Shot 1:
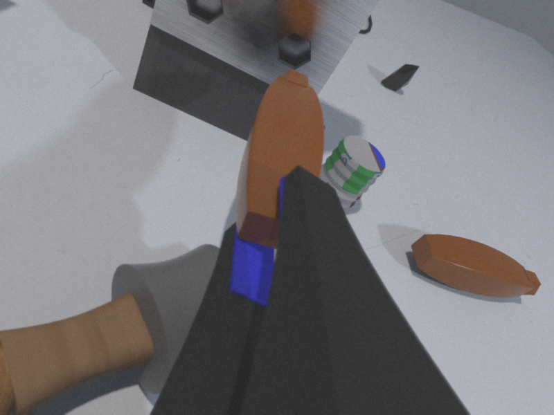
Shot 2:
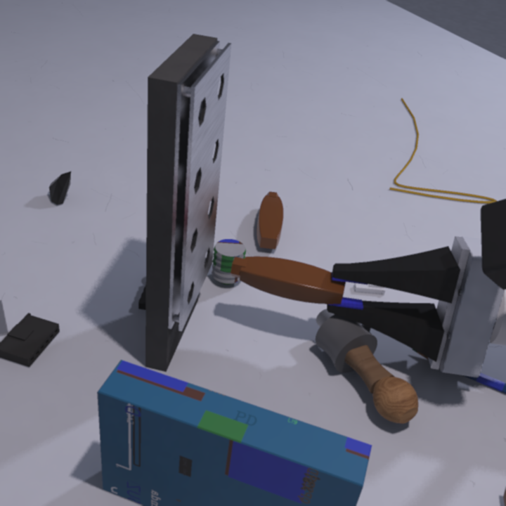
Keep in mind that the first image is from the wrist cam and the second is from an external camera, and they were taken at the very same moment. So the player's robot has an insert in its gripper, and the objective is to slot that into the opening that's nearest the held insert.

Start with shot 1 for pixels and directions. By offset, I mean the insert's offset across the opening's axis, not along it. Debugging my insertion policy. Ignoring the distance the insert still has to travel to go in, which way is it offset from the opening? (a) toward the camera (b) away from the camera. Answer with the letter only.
b
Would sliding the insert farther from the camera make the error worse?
Yes
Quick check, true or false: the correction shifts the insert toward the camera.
True
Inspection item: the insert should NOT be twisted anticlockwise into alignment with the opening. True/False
True
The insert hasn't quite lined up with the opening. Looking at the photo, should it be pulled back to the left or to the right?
It should be pulled back to the left.
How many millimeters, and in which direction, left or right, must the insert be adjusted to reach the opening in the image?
1.5 mm, left
